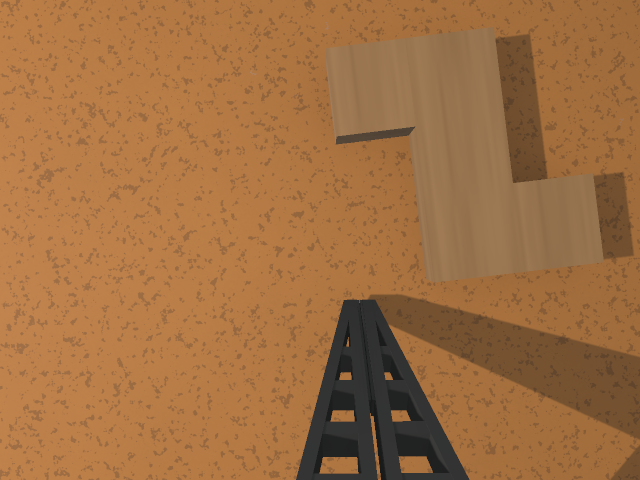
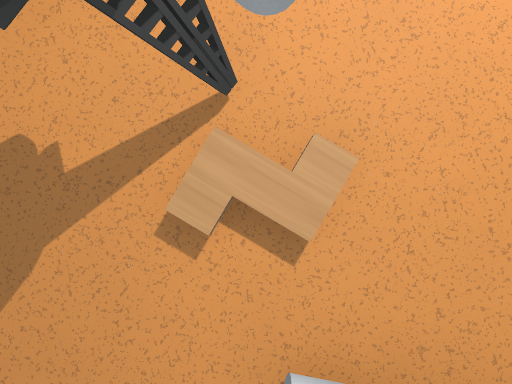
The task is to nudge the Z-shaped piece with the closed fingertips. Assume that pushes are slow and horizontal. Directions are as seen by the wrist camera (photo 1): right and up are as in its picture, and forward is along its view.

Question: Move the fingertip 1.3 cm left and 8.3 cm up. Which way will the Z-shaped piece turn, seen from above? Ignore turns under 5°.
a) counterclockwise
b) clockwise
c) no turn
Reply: b
